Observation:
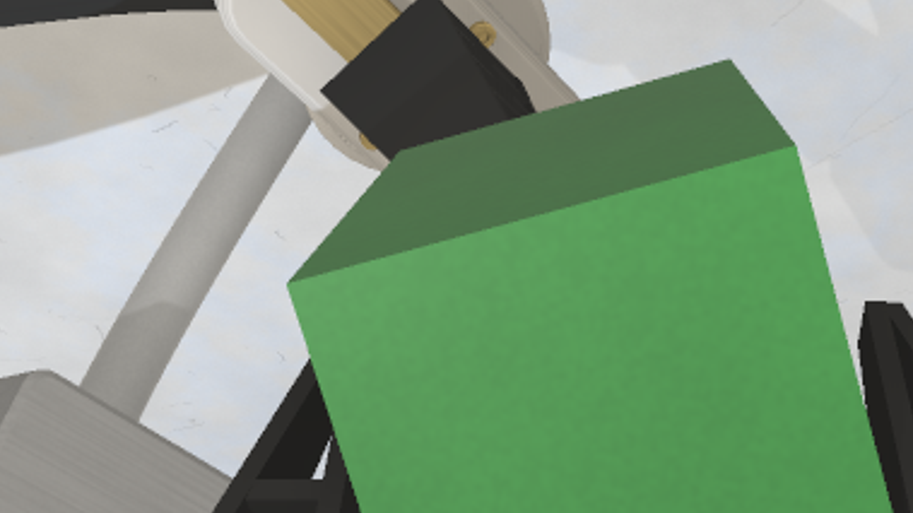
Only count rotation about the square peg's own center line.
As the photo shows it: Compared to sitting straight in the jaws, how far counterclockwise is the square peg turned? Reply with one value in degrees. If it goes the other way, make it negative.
15
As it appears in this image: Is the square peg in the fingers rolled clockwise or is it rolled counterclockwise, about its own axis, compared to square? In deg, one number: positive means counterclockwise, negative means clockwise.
15
